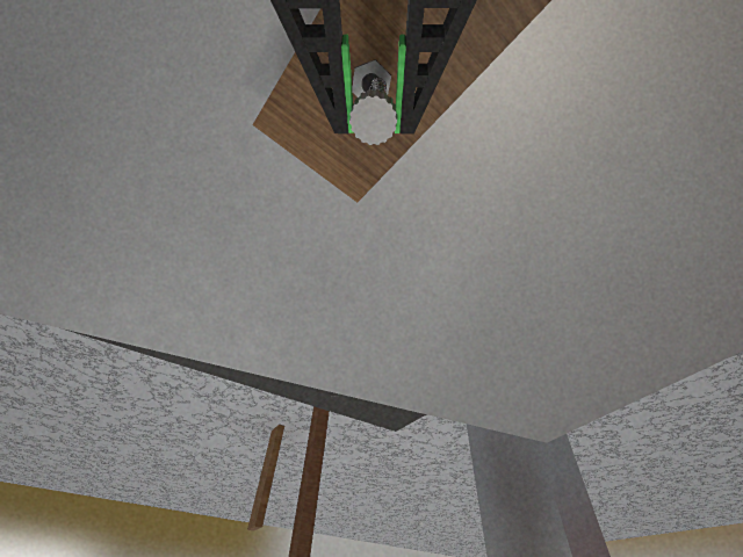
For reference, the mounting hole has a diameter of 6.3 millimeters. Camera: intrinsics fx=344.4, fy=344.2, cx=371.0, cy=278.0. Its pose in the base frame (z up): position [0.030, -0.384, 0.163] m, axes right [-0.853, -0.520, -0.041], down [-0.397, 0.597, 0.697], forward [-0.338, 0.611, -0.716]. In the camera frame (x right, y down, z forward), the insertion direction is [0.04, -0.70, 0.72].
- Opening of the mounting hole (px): [371, 84]
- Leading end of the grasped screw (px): [378, 85]
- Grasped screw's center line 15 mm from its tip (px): [376, 102]
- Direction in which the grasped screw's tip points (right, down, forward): [0.06, -0.71, 0.71]
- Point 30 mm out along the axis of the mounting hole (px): [366, 118]
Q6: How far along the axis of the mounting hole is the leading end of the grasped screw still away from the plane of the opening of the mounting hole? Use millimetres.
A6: Hard to tell from nearly end-on: roughly 0 to 12 mm. A side view would help.
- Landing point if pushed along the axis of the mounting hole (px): [378, 82]
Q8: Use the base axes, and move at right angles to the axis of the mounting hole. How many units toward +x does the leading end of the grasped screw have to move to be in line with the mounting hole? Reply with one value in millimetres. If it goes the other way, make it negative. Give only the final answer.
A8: 1.8
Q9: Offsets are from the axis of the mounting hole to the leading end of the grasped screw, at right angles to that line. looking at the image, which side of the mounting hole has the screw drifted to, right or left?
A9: right
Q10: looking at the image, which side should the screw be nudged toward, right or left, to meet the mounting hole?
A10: left
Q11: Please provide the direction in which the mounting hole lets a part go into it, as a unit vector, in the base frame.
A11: [0.00, 0.00, -1.00]
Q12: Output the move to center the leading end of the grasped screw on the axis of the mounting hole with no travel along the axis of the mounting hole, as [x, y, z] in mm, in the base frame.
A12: [1.8, 1.7, 0.0]
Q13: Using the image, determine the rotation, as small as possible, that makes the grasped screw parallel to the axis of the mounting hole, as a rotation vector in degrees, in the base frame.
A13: [1, -1, 0]
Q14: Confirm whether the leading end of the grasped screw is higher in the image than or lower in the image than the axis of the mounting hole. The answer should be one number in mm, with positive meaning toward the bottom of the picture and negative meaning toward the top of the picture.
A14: -0.5
